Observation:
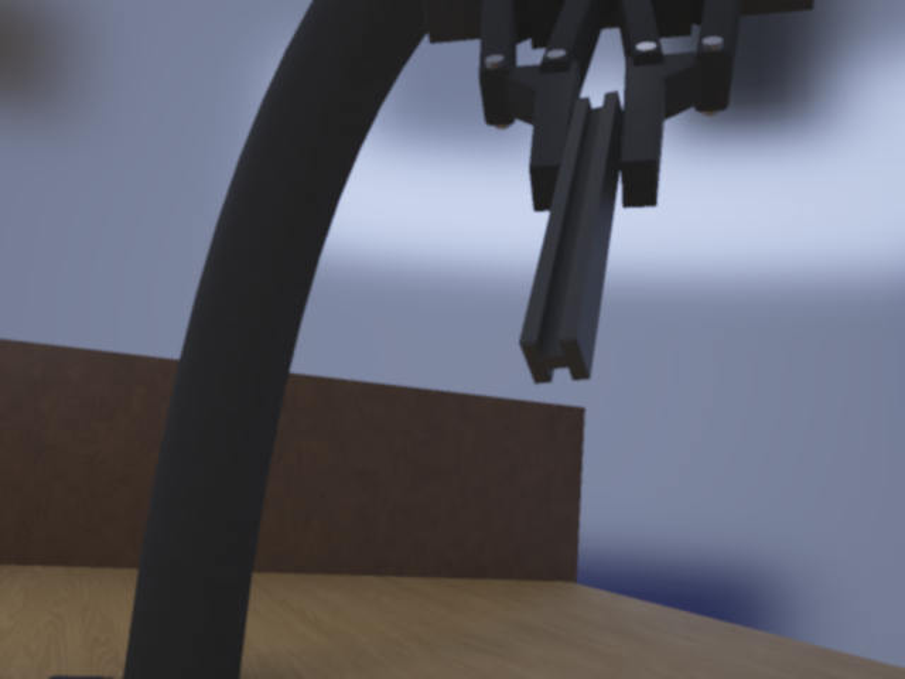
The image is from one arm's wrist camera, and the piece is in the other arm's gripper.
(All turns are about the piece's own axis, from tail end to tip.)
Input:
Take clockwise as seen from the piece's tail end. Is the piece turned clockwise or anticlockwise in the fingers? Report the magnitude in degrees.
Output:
Clockwise, 10.2°

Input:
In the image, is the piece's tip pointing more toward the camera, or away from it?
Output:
Toward

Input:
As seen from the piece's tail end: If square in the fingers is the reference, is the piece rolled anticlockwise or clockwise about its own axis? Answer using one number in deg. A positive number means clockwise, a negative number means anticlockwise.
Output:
10.2

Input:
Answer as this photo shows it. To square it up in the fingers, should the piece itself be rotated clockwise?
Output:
Yes
